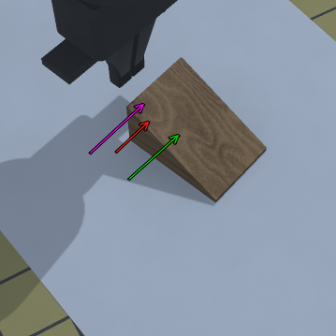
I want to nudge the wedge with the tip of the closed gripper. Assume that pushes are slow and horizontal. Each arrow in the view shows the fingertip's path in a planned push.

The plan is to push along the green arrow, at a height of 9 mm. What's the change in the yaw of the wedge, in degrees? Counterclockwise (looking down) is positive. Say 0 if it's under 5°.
0
